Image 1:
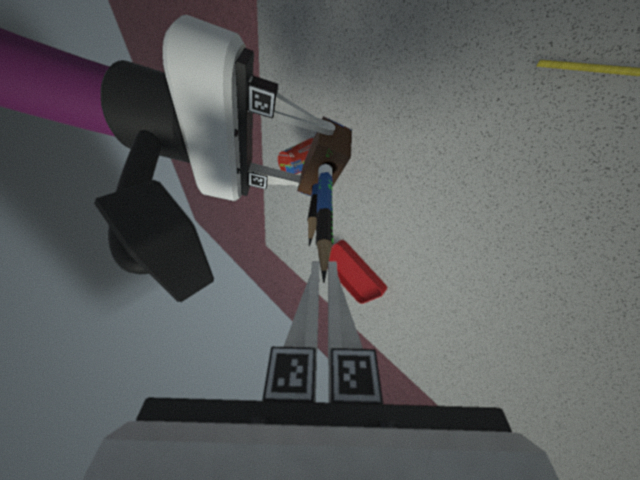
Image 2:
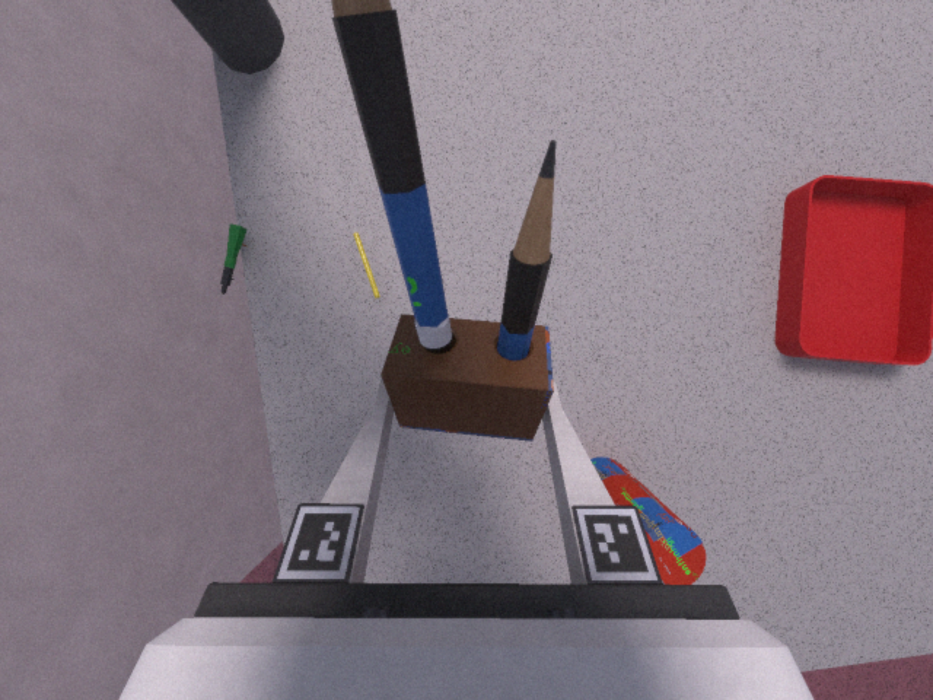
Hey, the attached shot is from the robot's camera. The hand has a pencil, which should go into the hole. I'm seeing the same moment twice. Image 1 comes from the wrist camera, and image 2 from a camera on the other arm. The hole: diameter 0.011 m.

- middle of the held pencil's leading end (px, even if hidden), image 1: (325, 169)
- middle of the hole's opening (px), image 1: (329, 168)
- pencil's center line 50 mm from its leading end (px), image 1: (324, 218)
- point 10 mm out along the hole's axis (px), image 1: (328, 177)
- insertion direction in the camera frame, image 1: [0.10, -0.83, 0.54]
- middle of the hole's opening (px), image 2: (439, 338)
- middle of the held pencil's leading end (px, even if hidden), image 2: (436, 338)
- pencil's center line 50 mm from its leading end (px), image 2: (396, 160)
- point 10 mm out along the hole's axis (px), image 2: (437, 317)
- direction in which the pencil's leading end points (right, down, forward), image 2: [0.08, 0.67, 0.74]
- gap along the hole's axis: 4 mm
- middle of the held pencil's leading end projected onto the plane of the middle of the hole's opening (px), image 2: (437, 346)
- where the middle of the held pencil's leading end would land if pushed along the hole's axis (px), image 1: (325, 166)
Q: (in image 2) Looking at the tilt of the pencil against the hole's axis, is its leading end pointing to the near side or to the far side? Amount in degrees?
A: near side, 4°
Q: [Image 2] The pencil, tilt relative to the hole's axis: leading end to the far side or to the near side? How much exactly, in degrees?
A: near side, 4°
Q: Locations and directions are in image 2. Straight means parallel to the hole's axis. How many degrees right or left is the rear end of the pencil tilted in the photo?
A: 5° left.
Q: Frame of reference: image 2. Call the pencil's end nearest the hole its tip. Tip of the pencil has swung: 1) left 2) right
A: 2
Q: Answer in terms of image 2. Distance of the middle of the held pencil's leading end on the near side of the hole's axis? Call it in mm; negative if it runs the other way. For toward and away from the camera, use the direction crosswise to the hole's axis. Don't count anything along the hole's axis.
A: 3
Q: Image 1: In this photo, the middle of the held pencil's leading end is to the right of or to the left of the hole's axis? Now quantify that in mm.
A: left, 3 mm
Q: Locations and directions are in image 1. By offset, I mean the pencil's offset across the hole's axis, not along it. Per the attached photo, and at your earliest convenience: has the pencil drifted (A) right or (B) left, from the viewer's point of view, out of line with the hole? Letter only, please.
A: B
